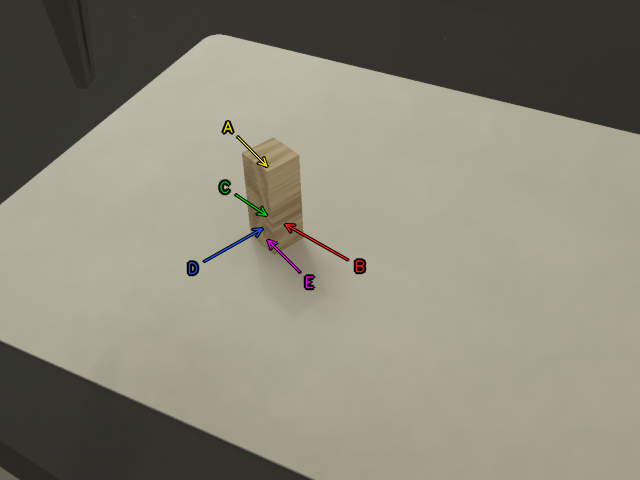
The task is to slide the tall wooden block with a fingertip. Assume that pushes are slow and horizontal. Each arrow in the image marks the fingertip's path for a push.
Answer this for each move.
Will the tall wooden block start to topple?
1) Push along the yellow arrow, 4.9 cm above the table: Yes
